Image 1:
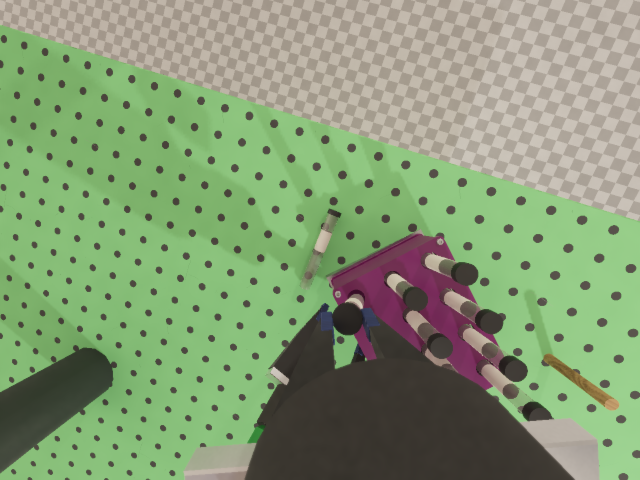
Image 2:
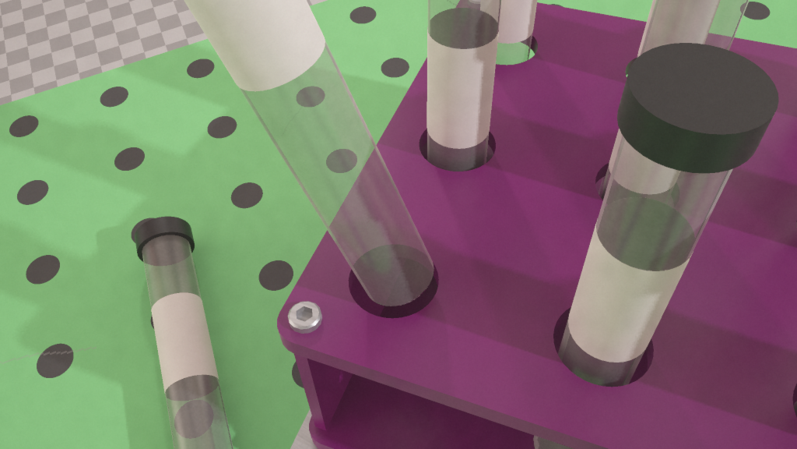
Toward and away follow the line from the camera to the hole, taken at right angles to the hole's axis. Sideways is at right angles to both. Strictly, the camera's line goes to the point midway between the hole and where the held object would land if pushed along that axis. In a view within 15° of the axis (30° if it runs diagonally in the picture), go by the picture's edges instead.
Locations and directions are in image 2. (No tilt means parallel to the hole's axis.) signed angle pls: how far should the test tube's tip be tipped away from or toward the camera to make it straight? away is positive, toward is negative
+4°

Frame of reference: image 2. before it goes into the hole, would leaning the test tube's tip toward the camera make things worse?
yes

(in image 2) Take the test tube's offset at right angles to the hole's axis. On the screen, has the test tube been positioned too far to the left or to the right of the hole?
It has been positioned too far to the right.

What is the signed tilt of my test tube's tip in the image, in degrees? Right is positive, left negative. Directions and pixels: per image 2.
18°

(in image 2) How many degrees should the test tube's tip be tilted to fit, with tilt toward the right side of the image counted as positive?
-18°

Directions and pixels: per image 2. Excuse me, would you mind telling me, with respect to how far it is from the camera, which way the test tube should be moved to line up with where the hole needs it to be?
Farther from the camera

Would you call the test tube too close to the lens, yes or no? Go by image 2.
Yes

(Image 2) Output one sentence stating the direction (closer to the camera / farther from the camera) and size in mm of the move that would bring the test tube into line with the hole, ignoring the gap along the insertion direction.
Move it 1.4 mm farther from the camera.
